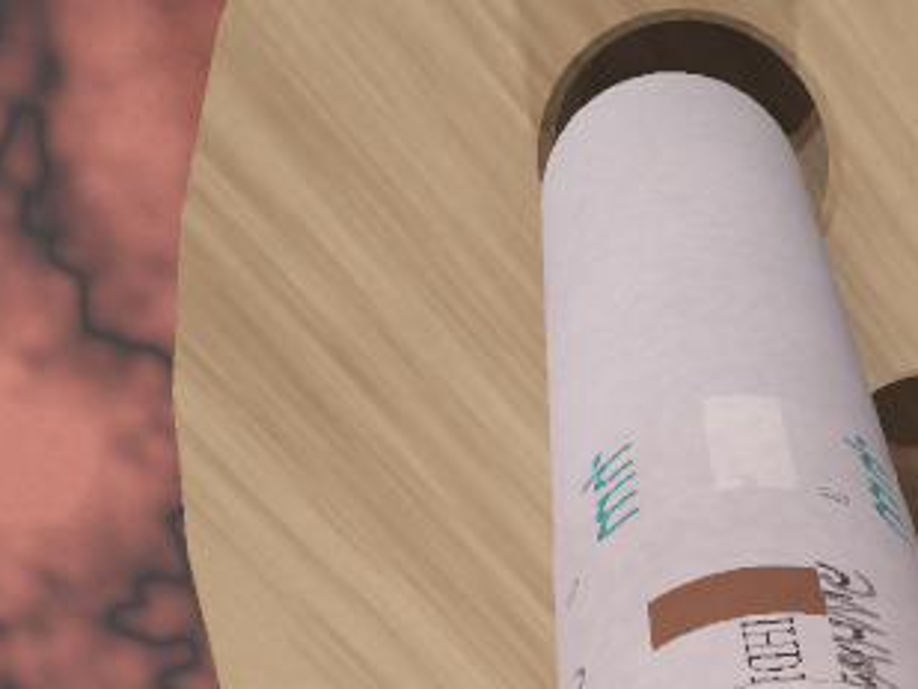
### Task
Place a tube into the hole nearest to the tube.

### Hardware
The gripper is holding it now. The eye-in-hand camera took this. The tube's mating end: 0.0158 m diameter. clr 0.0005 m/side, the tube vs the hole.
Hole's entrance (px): (690, 167)
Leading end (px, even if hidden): (672, 201)
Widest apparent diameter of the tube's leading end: 235 px
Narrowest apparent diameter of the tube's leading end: 231 px
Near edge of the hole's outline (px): (711, 26)
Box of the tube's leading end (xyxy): [554, 81, 789, 313]
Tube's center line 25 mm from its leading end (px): (702, 373)
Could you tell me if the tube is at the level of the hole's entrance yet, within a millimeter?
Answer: Yes
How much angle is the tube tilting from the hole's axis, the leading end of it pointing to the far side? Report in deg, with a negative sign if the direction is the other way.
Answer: 1
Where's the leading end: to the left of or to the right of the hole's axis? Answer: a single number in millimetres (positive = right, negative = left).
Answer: -1
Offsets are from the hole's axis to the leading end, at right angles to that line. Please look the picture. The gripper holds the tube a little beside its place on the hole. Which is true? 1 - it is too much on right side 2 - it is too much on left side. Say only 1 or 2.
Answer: 2
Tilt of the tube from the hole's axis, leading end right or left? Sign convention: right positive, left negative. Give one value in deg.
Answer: -6
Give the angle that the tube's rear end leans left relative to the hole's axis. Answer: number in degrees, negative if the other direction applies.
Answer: -6
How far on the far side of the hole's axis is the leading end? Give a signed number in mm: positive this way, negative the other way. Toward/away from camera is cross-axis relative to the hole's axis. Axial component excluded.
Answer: 2
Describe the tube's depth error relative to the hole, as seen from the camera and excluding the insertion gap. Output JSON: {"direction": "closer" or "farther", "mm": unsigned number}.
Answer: {"direction": "farther", "mm": 2}
